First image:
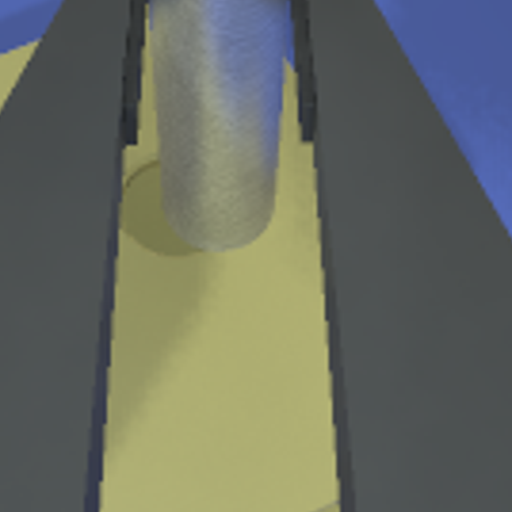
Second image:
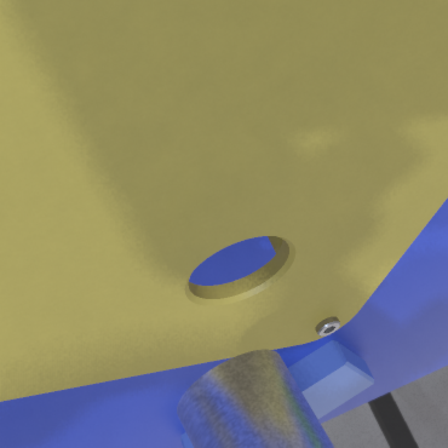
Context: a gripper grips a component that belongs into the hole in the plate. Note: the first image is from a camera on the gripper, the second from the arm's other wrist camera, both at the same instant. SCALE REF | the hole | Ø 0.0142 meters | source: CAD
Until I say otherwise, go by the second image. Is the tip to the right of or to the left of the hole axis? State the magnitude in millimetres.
Left, 6.8 mm

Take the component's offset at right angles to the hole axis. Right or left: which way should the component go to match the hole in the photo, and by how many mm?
Right, 6.8 mm

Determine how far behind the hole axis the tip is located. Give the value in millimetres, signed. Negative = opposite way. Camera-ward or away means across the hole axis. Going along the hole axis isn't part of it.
-4.1

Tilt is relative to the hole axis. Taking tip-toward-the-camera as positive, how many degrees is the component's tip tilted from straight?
-2.1 degrees

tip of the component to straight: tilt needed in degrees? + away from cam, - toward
-2.1°

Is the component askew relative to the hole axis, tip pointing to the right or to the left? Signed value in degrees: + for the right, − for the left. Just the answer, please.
-5.4

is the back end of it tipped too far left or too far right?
right

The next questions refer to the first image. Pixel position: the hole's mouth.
[175, 203]

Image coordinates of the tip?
[219, 200]

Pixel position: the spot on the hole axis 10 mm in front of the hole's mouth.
[181, 170]

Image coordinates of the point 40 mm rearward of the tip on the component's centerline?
[218, 20]

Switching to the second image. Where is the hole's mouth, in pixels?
[242, 271]

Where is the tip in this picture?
[230, 385]

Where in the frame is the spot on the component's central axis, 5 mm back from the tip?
[249, 419]

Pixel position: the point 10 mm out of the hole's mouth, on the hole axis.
[269, 331]

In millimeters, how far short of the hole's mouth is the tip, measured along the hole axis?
16.4 mm

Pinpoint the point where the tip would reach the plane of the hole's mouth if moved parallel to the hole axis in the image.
[186, 279]

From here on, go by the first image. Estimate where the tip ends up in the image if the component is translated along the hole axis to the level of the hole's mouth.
[206, 253]
